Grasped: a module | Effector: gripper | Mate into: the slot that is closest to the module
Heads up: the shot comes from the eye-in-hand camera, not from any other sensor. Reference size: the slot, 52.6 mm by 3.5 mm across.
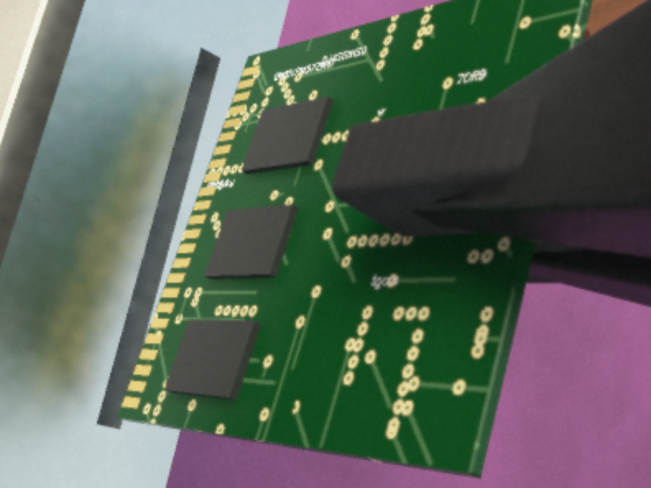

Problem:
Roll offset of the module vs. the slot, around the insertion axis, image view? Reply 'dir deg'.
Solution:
cw 5.6
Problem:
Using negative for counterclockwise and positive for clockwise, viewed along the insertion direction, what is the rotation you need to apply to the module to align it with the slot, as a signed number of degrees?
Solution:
-5.6°
